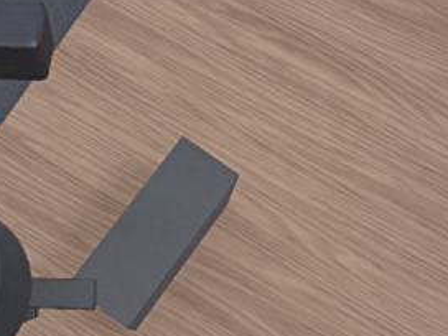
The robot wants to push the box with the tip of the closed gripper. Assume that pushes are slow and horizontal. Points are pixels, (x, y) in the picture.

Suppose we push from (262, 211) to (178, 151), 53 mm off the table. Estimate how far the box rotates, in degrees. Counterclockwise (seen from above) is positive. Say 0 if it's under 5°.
37
